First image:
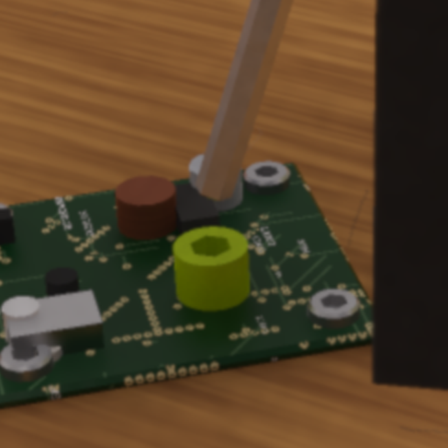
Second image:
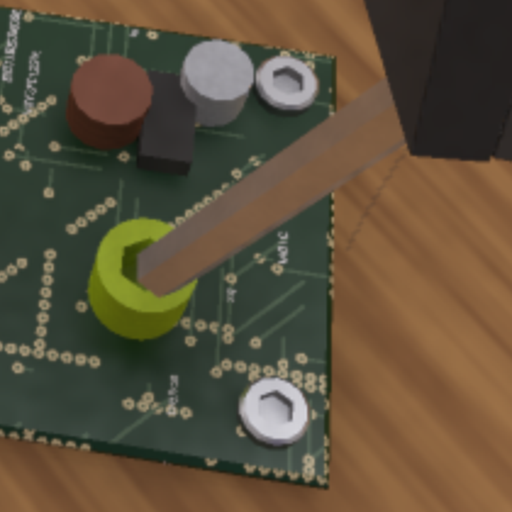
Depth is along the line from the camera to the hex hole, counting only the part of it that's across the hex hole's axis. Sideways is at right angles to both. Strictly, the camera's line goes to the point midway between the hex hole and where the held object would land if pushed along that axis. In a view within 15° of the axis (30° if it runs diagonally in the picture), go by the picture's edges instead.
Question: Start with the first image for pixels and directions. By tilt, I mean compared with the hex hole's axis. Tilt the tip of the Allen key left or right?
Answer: Right
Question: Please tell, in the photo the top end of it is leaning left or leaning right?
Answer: right
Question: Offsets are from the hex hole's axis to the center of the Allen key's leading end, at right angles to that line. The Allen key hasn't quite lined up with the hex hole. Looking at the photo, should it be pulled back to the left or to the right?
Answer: It should be pulled back to the left.
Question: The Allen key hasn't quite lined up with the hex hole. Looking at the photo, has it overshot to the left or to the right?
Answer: It has overshot to the right.
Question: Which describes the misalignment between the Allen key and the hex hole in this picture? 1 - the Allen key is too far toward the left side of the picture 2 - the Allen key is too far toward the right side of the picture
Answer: 2
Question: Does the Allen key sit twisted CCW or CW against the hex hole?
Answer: It sits twisted 5° CCW.
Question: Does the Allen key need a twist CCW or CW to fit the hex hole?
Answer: It needs a 5° twist CW.
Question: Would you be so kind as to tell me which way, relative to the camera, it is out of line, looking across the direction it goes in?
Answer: Toward the camera
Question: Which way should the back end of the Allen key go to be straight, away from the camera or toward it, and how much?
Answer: Toward the camera, 3 degrees.
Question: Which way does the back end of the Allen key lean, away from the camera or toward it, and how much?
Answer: Away from the camera, 3 degrees.
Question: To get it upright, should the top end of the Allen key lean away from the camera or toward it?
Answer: toward
